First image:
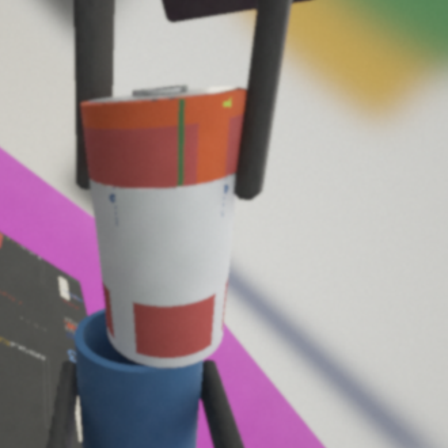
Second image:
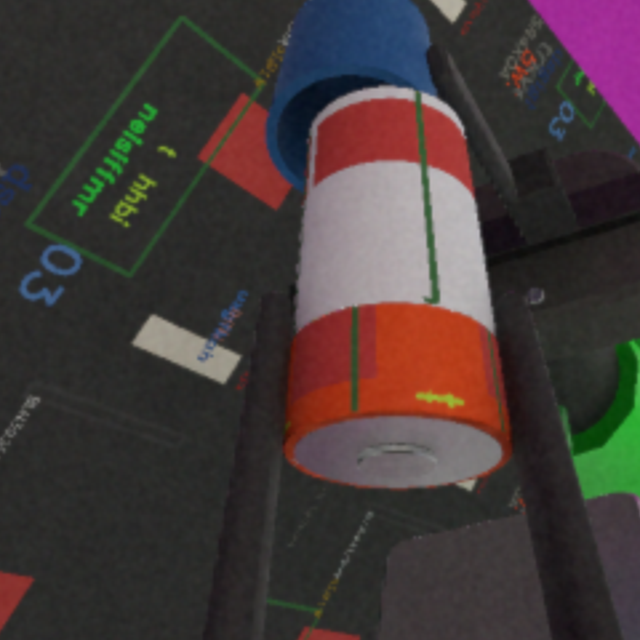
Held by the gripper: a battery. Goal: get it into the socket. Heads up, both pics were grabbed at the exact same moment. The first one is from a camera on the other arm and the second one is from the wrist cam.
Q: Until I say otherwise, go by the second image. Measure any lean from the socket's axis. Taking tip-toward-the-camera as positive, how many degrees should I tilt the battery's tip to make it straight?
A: -11 degrees

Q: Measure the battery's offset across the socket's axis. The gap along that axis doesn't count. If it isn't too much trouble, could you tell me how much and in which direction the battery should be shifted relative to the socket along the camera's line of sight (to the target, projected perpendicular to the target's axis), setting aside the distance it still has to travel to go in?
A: 2 mm away from the camera

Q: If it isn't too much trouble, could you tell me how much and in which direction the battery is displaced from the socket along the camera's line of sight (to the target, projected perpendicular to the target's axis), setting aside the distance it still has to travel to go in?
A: 2 mm toward the camera

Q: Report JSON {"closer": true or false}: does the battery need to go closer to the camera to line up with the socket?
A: {"closer": false}

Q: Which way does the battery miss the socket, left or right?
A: right

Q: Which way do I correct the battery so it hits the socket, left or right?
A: left

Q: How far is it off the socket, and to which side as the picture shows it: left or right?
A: 7 mm to the right

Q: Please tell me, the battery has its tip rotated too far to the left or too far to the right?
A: Too far to the left.
